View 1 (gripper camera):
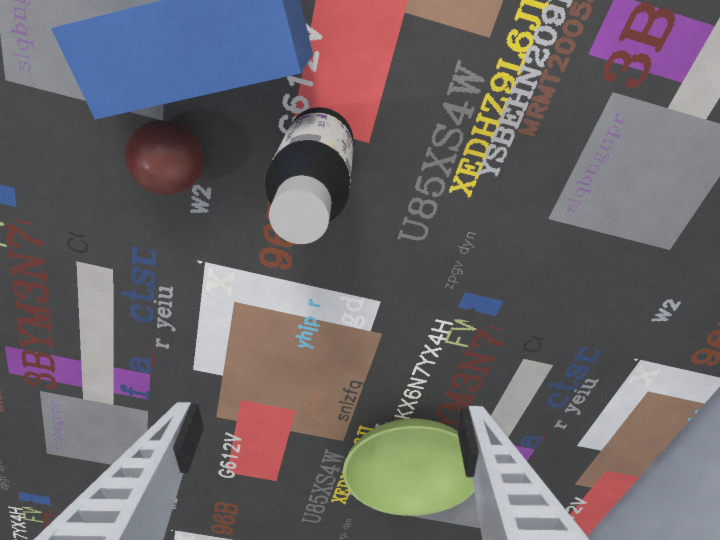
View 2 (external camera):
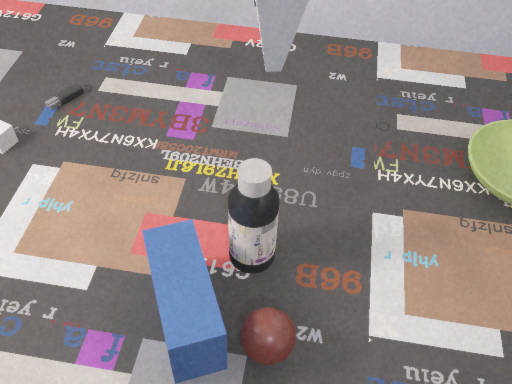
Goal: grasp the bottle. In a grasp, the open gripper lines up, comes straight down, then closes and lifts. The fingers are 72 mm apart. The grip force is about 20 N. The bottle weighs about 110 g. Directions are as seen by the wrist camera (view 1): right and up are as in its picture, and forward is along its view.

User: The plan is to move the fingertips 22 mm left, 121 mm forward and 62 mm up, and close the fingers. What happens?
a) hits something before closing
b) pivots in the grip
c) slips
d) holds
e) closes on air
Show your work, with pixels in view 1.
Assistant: Open fingertips: [233, 228] and [370, 229]
Their height above the table: 99 mm
Way in: clear.
The fingers overlap it by 22 mm from their tips.
They meet a corner or a slope.
That's too steep for friction to hold.
Answer: c

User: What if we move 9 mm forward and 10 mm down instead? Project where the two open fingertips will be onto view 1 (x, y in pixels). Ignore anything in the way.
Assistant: [211, 440] and [452, 443]

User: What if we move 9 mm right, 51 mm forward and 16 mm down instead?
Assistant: [269, 418] and [456, 420]

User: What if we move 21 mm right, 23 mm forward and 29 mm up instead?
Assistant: [287, 307] and [508, 309]

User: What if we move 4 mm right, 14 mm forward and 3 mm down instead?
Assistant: [229, 411] and [463, 413]
